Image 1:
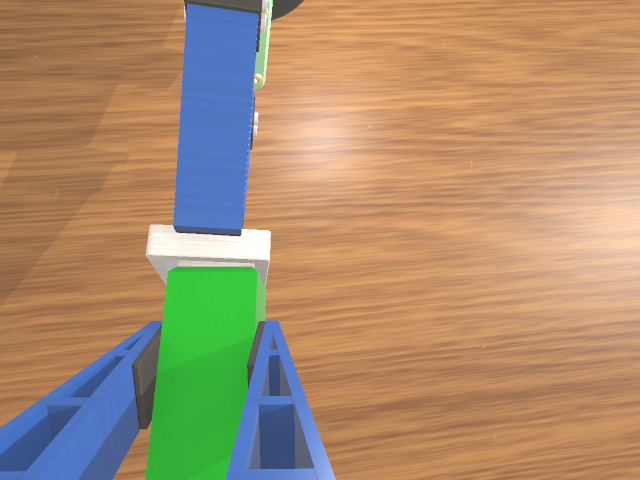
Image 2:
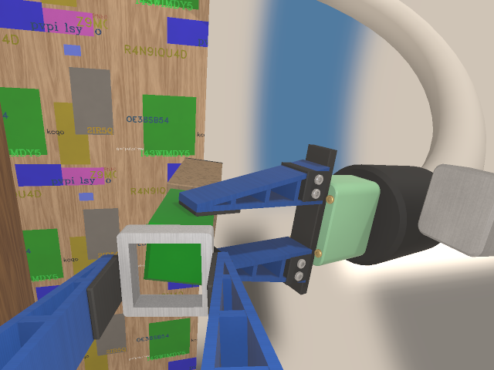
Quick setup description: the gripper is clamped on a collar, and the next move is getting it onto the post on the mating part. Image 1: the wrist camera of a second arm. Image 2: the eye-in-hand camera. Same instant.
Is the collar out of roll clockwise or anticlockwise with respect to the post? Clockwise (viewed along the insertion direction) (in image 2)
anticlockwise
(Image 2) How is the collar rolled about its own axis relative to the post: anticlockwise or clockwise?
anticlockwise
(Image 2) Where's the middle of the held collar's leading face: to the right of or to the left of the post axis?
left
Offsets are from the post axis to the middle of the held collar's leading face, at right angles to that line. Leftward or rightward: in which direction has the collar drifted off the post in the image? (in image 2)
Leftward
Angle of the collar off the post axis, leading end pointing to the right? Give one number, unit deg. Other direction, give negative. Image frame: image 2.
2
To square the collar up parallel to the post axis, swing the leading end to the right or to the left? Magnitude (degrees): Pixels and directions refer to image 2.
left, 2°
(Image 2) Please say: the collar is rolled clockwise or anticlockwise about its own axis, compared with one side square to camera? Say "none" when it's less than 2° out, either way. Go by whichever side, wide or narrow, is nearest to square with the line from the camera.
anticlockwise
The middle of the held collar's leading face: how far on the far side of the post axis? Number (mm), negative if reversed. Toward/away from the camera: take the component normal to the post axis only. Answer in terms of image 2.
3.5
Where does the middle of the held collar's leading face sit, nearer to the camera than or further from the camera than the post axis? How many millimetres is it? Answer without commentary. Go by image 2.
further, 3.5 mm
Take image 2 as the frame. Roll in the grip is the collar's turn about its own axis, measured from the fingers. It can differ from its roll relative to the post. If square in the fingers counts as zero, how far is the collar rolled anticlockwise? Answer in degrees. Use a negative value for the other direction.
-1
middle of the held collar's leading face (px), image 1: (212, 274)
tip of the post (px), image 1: (222, 275)
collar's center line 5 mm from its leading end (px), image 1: (214, 258)
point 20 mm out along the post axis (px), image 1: (226, 214)
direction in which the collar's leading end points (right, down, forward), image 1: [0.01, 0.94, -0.35]
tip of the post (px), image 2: (176, 257)
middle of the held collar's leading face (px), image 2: (171, 265)
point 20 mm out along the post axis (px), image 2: (168, 283)
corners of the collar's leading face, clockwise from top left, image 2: (124, 224), (213, 224), (214, 302), (130, 303)
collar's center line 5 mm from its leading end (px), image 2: (168, 271)
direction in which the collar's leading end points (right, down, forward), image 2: [-0.03, -0.23, 0.97]
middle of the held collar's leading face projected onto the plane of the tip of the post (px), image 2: (171, 264)
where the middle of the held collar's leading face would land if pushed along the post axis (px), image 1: (212, 276)
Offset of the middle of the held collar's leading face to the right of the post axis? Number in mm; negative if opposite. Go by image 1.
-2.8
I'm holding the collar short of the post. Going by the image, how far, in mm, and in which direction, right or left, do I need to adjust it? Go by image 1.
2.8 mm, right
